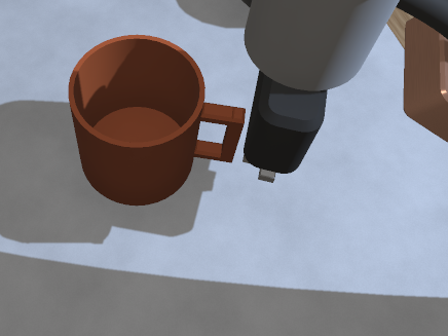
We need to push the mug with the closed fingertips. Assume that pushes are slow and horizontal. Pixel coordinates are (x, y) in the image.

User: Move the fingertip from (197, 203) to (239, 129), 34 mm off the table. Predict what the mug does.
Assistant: It slides, and turns counterclockwise by about 35° (seen from above).
